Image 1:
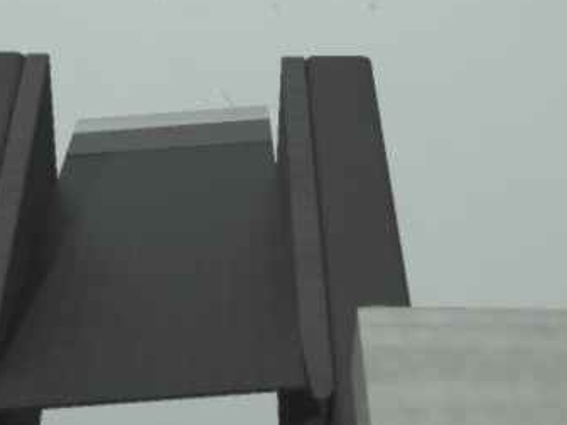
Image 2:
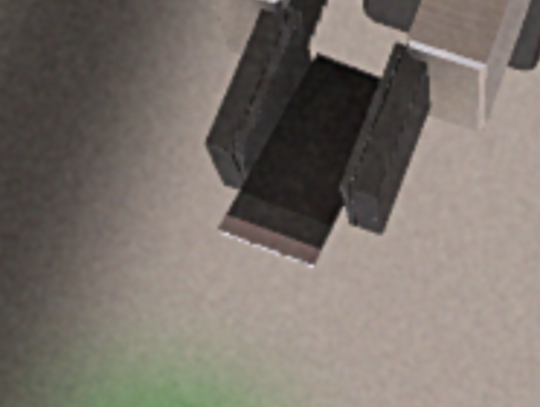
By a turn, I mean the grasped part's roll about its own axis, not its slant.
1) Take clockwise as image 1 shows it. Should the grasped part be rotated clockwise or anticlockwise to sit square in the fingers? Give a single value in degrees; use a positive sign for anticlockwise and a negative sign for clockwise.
-5
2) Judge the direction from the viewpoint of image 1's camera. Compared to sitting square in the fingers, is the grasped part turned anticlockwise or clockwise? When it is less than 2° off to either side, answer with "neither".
anticlockwise
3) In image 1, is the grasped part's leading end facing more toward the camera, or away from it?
away
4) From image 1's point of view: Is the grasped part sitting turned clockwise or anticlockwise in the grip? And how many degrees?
5° anticlockwise
